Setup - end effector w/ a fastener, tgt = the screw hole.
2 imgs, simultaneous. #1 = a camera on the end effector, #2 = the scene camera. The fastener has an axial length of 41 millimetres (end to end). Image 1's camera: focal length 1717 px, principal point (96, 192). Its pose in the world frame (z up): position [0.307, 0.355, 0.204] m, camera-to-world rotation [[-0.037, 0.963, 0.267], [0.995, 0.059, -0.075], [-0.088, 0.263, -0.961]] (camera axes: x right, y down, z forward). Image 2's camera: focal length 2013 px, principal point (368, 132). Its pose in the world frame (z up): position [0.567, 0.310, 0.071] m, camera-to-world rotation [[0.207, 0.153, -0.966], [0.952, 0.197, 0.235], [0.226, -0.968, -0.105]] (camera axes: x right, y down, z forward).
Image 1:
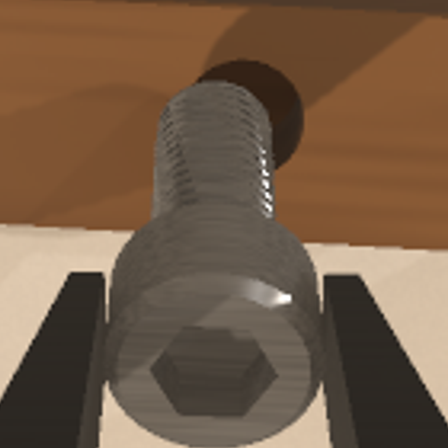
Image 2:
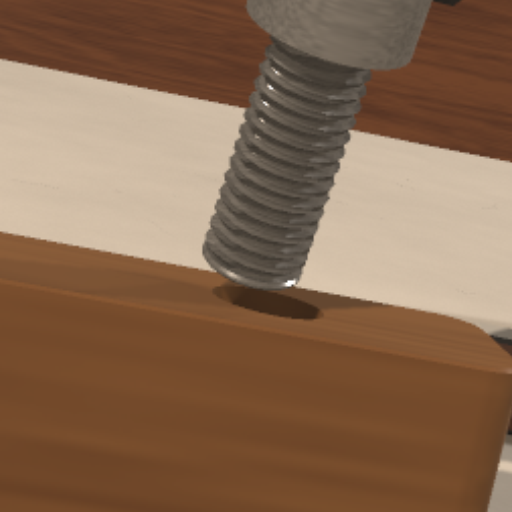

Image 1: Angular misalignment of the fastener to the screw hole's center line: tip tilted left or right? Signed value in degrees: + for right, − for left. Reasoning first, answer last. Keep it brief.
Tip at (213, 128)
30 mm back along its center line: (213, 296)
If it were straight, that would be at (206, 207)
The difference has a component of 8.9 px right
At about 11.4 px/mm, that's 8.9 / 11.4 = 0.8 mm
Its back end leans asin(0.8 / 30) = 2° that way, so its tip points left
So: -2
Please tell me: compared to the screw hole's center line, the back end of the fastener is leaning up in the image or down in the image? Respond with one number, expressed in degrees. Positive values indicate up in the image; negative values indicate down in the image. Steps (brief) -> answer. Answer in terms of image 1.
Tip at (213, 128)
30 mm back along its center line: (213, 296)
If it were straight, that would be at (206, 207)
The difference has a component of 93.0 px down in the image
At about 10.87 px/mm, that's 93.0 / 10.87 = 8.6 mm
Its back end leans asin(8.6 / 30) = 17° that way, so its tip points up in the image
So: -17
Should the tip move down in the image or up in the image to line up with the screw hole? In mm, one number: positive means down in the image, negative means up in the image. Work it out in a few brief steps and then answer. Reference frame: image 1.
Tip at (213, 128), screw hole at (242, 120)
Gap along the axis ≈ 3.9 mm
Pushed straight in, it lands at (214, 120)
Its miss has a component of 0.7 px down in the image
Scale that way ≈ 9.22 px/mm
Offset = 0.7 / 9.22 = 0.1 mm
So: -0.1
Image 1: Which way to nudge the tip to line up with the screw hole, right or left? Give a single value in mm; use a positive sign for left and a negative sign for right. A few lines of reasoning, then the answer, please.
Tip at (213, 128), screw hole at (242, 120)
Gap along the axis ≈ 3.9 mm
Pushed straight in, it lands at (214, 120)
Its miss has a component of 28.2 px left
Scale that way ≈ 9.48 px/mm
Offset = 28.2 / 9.48 = 3.0 mm
So: -3.0
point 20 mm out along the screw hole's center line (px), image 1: (241, 167)
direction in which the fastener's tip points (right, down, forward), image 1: [0.06, -0.53, 0.85]
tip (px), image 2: (250, 264)
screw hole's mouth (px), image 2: (268, 302)
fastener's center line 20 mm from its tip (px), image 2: (303, 106)
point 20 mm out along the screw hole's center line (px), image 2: (307, 129)
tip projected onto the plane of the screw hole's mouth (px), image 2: (242, 298)
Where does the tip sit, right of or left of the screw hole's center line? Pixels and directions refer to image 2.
left
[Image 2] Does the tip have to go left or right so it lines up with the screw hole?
right
